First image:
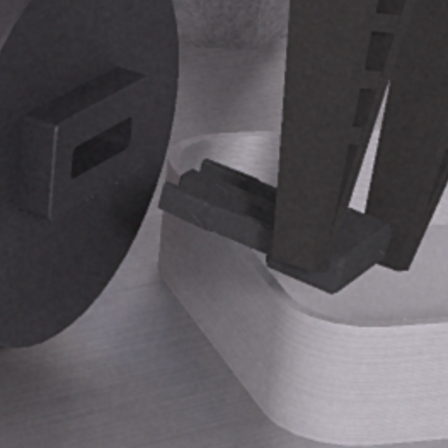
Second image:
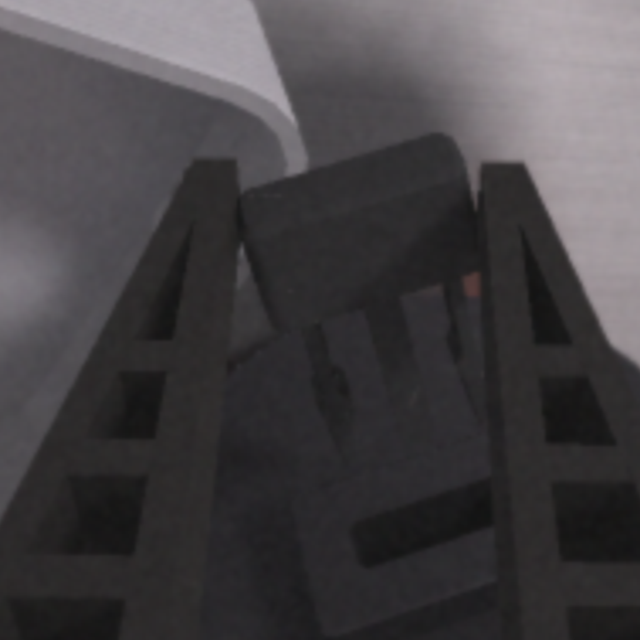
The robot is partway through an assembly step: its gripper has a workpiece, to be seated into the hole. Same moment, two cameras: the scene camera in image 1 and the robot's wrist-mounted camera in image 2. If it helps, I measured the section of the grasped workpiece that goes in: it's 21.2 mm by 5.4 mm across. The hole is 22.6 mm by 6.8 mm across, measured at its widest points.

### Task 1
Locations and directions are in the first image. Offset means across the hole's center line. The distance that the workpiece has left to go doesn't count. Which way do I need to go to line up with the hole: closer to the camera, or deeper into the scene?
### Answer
Closer to the camera.
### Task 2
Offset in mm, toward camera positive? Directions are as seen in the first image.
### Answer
-1.0 mm
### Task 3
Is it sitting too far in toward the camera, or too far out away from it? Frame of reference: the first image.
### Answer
Too far out away from it
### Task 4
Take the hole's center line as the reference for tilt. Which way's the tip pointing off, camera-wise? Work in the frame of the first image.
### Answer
Toward the camera.
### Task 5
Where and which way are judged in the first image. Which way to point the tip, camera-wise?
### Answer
Away from the camera.
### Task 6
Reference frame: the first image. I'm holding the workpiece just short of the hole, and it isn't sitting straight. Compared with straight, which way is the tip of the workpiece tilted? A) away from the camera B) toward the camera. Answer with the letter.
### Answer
B
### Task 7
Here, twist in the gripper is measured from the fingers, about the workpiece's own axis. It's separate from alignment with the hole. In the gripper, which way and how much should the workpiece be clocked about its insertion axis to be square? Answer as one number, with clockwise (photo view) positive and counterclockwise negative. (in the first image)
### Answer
13°
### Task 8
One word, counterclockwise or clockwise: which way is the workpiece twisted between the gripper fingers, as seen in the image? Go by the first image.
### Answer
counterclockwise
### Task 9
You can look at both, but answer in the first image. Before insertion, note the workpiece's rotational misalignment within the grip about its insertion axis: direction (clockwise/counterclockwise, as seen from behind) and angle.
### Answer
Counterclockwise, 13°
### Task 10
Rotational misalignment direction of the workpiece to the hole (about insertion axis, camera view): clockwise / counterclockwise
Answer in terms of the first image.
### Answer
clockwise
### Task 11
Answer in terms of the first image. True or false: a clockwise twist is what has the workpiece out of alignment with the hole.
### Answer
True
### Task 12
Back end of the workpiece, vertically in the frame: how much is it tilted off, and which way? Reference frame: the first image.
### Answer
5°, down
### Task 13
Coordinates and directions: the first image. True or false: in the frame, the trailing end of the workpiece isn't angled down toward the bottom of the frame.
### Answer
False
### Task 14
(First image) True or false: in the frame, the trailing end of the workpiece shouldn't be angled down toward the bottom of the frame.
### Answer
True
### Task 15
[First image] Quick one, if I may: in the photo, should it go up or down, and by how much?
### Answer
Up, 1.9 mm
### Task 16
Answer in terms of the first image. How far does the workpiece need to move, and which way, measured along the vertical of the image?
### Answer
1.9 mm toward the top
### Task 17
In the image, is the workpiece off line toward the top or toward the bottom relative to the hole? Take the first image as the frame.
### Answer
Toward the bottom
